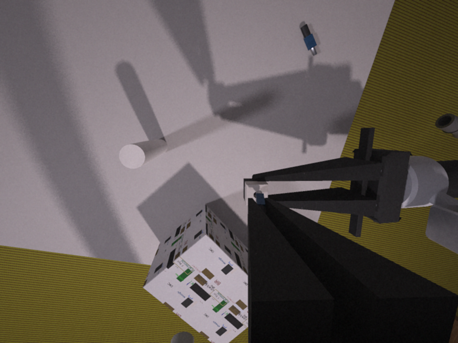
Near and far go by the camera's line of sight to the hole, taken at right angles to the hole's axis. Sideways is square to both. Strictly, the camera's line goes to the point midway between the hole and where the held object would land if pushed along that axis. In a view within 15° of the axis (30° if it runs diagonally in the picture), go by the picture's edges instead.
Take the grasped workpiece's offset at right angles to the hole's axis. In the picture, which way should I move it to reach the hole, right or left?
left
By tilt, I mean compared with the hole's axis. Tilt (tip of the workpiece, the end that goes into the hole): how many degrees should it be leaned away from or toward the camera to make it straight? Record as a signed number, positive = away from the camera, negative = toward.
7°
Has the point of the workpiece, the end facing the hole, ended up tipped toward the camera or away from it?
Toward the camera
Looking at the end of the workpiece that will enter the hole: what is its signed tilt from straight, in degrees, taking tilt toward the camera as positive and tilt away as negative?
7°
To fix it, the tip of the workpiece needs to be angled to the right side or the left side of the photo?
It needs to be angled to the left side.
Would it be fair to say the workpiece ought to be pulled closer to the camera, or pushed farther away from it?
pushed
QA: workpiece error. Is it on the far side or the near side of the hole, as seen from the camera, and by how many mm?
Near side, 2 mm
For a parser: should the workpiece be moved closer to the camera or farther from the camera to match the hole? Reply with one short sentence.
It should be moved farther from the camera.
